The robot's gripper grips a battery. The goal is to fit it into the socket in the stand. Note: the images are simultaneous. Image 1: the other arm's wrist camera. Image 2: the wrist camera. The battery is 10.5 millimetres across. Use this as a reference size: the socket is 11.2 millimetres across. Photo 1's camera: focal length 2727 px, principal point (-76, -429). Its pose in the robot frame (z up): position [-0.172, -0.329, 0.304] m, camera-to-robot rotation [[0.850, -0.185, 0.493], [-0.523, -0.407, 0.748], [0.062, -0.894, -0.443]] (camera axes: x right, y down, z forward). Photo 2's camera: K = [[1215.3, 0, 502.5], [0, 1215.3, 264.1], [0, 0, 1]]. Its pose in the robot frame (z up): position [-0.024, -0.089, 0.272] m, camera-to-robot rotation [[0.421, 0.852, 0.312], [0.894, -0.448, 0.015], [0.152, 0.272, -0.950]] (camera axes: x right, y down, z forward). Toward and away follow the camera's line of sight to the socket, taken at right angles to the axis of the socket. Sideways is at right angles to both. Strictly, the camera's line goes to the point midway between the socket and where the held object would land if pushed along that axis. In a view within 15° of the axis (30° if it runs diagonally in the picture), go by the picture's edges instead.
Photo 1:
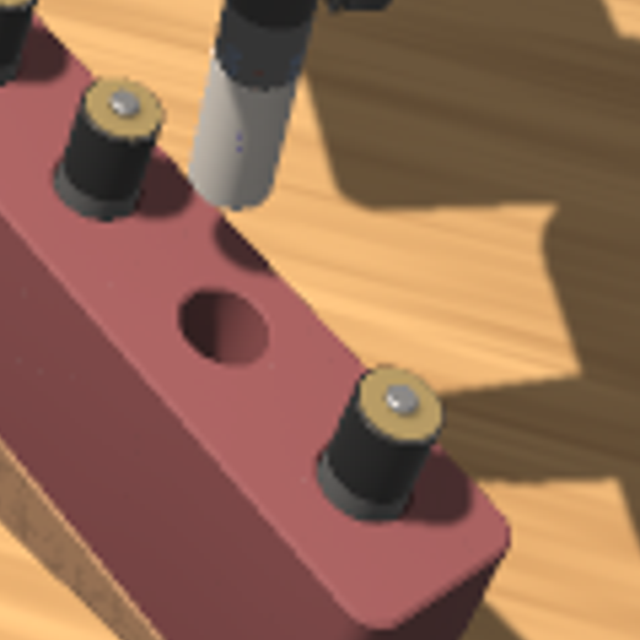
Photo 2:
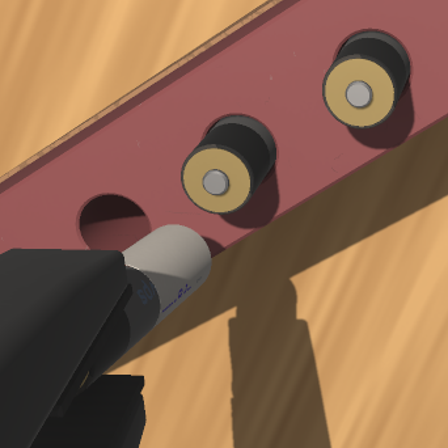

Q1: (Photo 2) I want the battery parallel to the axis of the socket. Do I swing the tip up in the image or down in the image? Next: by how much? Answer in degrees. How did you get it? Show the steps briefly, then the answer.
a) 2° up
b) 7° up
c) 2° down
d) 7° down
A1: Tip at (177, 258)
10 mm back along its center line: (153, 276)
If it were straight, that would be at (157, 285)
The difference has a component of 8.2 px up in the image
At about 6.62 px/mm, that's 8.2 / 6.62 = 1.2 mm
Its tail end leans asin(1.2 / 10) = 7° that way, so its tip points down in the image
Answer: b
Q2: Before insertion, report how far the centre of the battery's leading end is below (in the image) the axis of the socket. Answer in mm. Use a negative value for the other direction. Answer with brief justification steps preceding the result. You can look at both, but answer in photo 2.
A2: Tip at (177, 258), socket at (113, 229)
Gap along the axis ≈ 11.3 mm
Pushed straight in, it lands at (197, 231)
Its miss has a component of 1.1 px down in the image
Scale that way ≈ 6.02 px/mm
Offset = 1.1 / 6.02 = 0.2 mm
Answer: 0.2
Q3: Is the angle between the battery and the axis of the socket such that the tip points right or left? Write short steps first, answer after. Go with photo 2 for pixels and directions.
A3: Tip at (177, 258)
10 mm back along its center line: (153, 276)
If it were straight, that would be at (157, 285)
The difference has a component of 3.3 px left
At about 7.09 px/mm, that's 3.3 / 7.09 = 0.5 mm
Its tail end leans asin(0.5 / 10) = 3° that way, so its tip points right
Answer: right
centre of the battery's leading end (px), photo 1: (230, 177)
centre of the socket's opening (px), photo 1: (225, 325)
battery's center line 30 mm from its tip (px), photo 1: (268, 11)
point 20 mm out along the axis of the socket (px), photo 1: (269, 214)
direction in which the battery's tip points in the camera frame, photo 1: [-0.07, 0.77, 0.63]
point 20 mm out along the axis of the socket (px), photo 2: (68, 279)
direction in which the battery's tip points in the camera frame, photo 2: [0.07, -0.26, 0.96]
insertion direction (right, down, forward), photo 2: [0.03, -0.38, 0.92]
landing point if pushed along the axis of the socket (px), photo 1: (207, 238)
